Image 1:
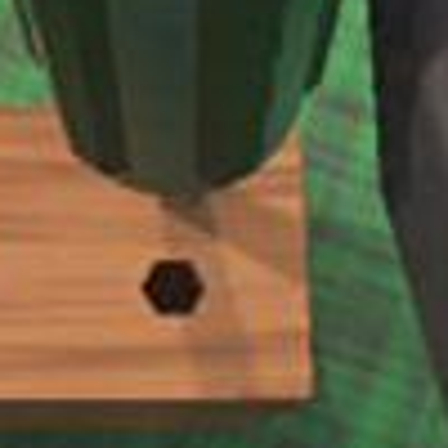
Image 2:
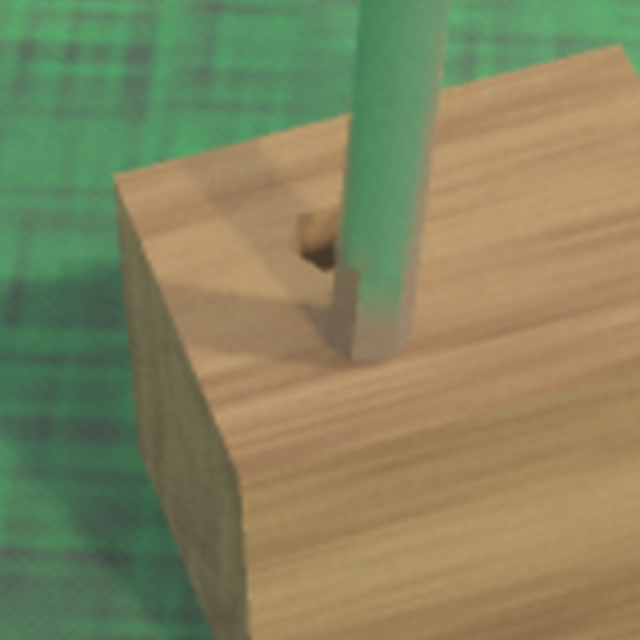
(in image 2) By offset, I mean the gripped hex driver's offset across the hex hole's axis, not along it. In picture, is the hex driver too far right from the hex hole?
Yes

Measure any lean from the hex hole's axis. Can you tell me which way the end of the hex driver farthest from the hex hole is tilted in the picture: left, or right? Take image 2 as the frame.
Right

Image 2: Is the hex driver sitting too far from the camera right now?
No

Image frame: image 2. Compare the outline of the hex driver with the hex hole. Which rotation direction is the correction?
Counterclockwise

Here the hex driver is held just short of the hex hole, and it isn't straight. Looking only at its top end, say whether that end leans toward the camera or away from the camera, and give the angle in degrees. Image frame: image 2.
Away from the camera, 2.5°

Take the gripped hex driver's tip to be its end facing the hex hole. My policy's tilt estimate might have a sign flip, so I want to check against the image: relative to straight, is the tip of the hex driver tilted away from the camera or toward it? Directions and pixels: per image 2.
The tip is tilted toward the camera.
